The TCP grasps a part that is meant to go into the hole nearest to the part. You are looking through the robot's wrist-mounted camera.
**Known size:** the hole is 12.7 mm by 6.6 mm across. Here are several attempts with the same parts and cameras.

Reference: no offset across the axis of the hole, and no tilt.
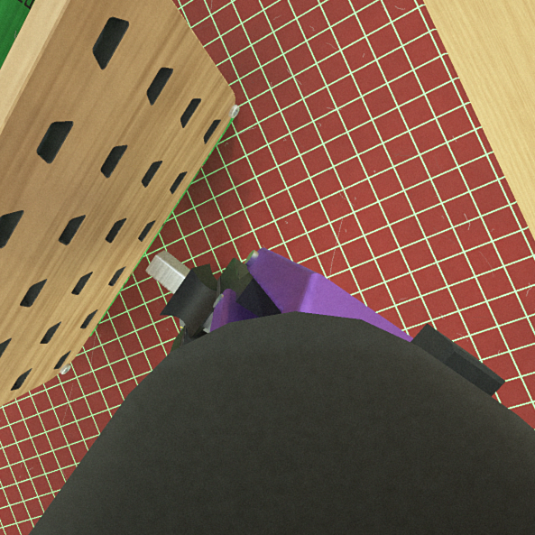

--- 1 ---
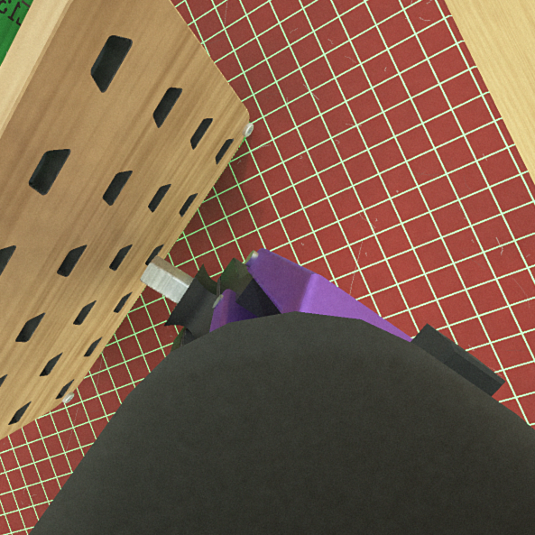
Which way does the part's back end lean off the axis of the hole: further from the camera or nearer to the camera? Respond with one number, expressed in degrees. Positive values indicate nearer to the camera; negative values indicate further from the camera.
-14
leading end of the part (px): (146, 269)
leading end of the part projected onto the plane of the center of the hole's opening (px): (125, 251)

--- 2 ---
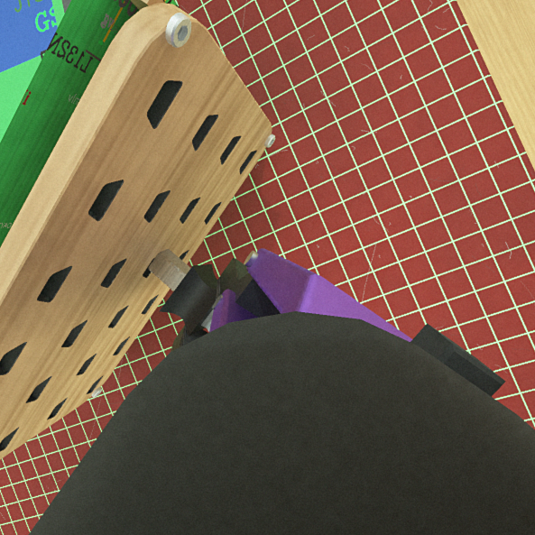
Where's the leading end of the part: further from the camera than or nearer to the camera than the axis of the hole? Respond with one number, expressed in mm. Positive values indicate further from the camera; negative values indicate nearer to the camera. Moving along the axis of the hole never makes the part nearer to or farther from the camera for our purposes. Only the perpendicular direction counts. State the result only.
-1.2
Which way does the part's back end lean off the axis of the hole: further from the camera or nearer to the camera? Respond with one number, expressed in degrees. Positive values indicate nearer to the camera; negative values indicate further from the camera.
2
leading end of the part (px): (156, 260)
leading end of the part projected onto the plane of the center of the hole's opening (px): (156, 259)

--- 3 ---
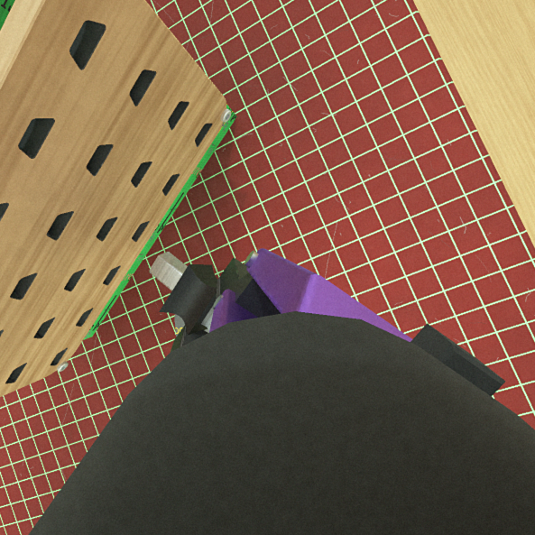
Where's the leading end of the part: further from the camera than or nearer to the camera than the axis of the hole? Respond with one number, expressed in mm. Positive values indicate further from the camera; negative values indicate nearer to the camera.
1.9
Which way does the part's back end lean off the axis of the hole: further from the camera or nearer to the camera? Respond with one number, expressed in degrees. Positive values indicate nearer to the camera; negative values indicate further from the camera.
6
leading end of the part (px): (157, 263)
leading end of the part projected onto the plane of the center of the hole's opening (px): (112, 225)

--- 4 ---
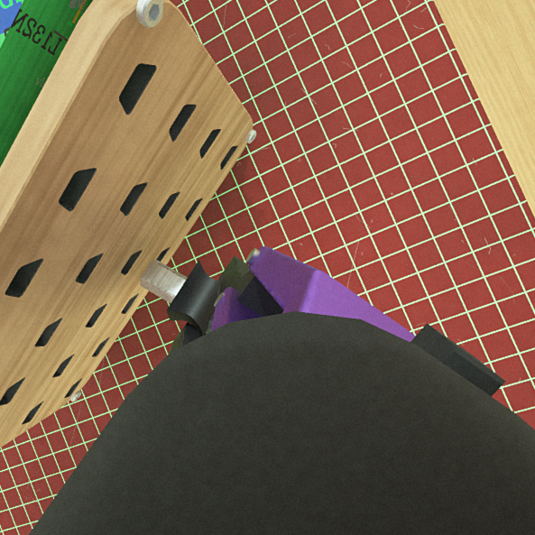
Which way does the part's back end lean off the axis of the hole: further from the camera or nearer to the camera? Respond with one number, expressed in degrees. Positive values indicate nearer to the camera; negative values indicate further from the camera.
-2
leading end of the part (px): (147, 270)
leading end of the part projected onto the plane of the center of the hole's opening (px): (133, 258)

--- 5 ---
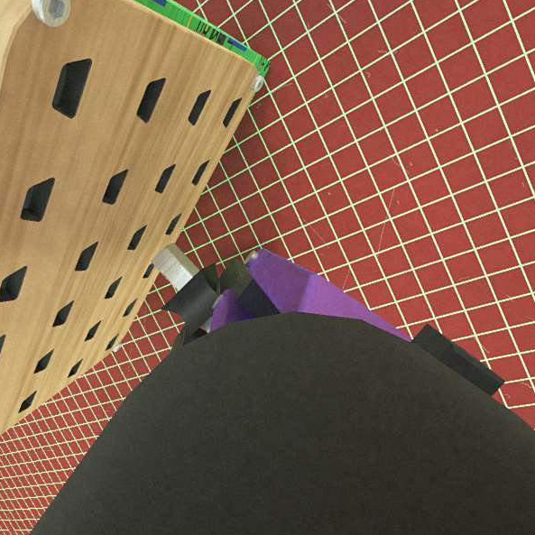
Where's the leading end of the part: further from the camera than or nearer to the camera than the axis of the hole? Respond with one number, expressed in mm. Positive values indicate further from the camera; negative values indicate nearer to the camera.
0.1
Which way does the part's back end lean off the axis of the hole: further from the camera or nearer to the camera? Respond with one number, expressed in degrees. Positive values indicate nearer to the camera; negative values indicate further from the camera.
-7
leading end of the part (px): (160, 253)
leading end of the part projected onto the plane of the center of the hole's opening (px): (138, 236)
